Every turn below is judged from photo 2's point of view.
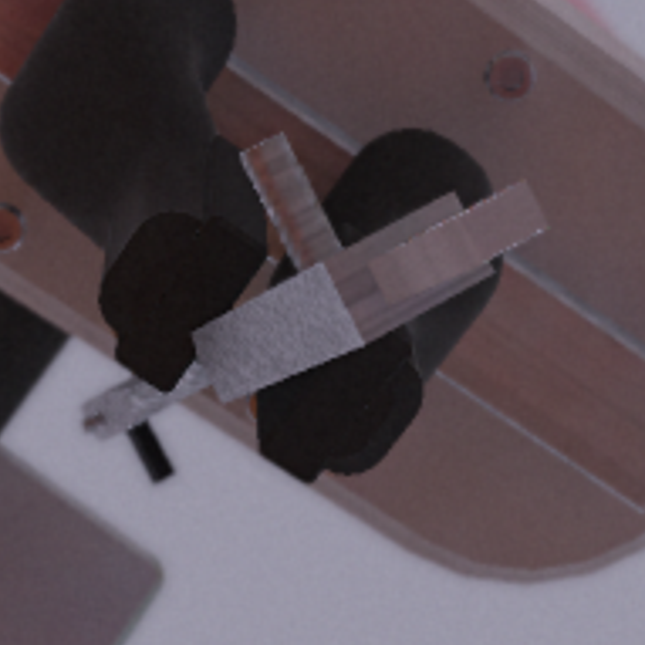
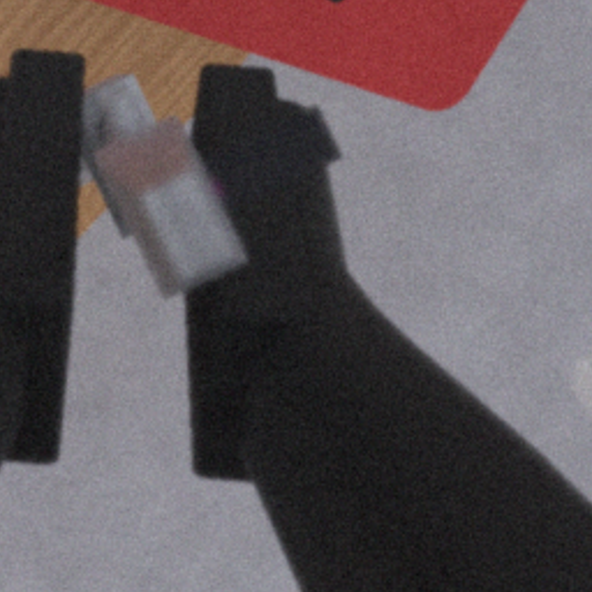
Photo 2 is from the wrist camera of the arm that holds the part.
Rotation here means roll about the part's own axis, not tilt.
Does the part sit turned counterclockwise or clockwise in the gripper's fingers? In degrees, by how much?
30 deg counterclockwise
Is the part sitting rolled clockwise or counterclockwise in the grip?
Counterclockwise
